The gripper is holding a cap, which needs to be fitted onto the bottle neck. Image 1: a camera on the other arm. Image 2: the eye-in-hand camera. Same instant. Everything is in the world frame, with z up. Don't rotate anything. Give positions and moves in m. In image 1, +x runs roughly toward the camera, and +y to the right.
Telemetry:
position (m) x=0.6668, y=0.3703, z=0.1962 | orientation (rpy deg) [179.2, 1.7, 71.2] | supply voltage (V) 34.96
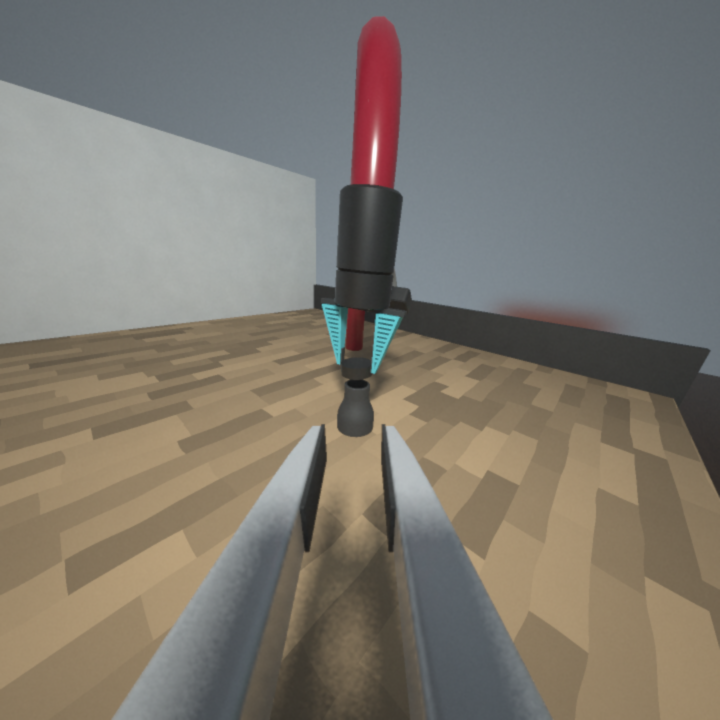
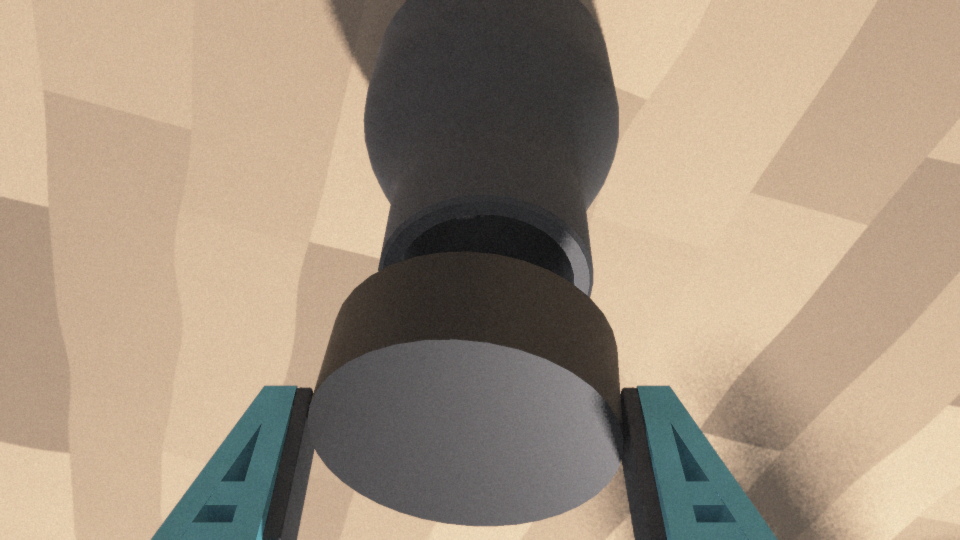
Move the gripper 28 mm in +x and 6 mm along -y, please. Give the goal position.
x=0.6948, y=0.3643, z=0.1962
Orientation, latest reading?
[179.2, 1.7, 71.2]
